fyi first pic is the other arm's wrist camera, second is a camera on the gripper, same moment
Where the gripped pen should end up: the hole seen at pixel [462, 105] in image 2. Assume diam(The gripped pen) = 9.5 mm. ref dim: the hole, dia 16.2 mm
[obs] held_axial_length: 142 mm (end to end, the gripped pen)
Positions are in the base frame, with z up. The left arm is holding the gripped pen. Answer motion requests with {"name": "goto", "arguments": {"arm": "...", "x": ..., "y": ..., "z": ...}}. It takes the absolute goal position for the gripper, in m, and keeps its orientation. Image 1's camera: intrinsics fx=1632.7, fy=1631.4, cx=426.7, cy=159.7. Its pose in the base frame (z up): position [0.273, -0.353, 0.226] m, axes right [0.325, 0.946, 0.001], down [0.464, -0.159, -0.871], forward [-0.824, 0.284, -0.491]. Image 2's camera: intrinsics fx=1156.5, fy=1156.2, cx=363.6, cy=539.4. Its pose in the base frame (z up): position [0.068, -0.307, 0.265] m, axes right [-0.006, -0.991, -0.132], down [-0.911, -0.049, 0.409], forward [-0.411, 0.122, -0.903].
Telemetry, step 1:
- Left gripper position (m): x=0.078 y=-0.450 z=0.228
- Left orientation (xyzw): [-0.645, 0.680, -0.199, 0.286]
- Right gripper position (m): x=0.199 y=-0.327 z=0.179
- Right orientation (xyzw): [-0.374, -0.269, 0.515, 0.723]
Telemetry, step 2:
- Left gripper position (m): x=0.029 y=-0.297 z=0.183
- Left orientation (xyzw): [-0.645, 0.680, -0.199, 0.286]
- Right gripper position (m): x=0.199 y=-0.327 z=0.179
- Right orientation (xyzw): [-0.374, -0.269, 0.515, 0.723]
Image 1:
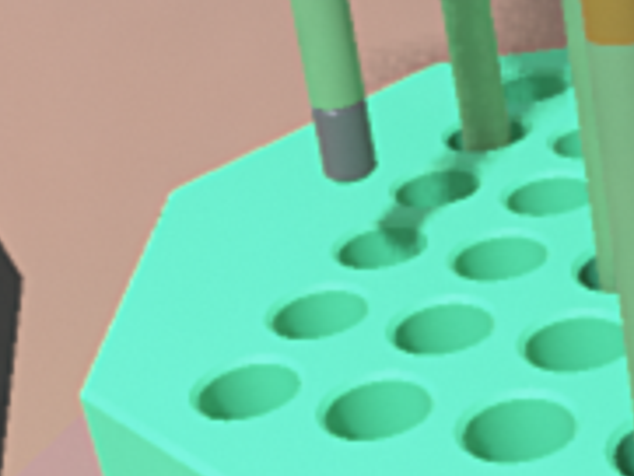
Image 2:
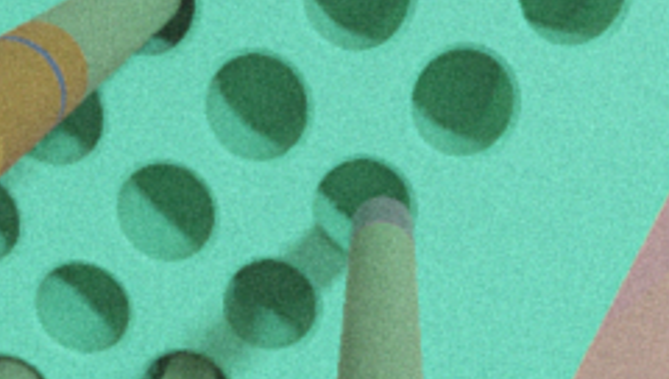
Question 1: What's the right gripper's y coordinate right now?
-0.327 m

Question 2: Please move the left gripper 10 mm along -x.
{"name": "goto", "arguments": {"arm": "left", "x": 0.019, "y": -0.297, "z": 0.183}}

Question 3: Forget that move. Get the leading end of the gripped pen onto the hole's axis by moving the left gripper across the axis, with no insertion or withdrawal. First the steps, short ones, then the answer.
Now at x=0.029 y=-0.297 z=0.183
Move by x=0.014 y=-0.013 z=0.000
x: 0.029 + 0.014 = 0.043
y: -0.297 - 0.013 = -0.310
z: 0.183 + 0.000 = 0.183
So: {"name": "goto", "arguments": {"arm": "left", "x": 0.043, "y": -0.310, "z": 0.183}}
